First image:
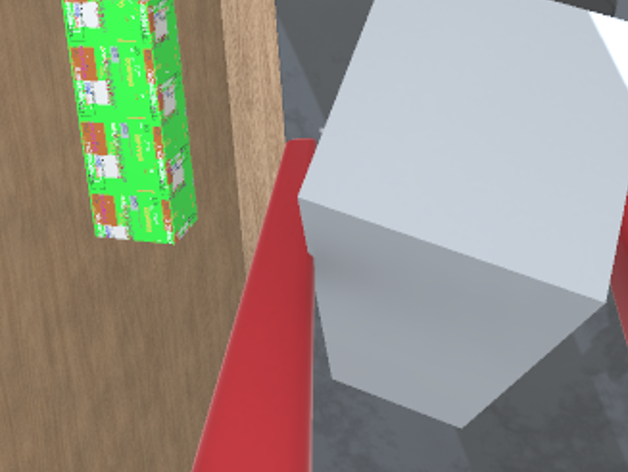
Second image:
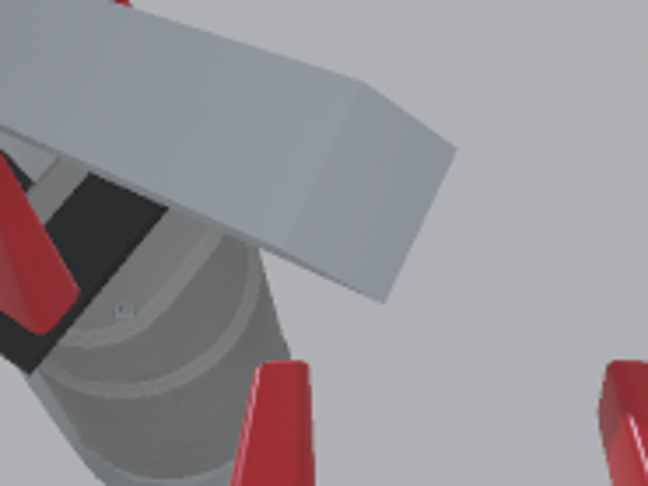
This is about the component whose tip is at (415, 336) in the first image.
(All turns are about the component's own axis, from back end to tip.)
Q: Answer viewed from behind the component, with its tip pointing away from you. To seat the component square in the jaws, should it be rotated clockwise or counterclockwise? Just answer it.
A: Counterclockwise
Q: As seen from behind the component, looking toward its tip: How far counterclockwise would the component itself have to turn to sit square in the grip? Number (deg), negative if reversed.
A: 20
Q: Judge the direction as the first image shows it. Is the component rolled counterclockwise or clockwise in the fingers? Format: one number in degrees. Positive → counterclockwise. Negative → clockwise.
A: -20
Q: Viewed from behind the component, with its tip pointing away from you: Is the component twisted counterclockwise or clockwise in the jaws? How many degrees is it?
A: 20 degrees clockwise
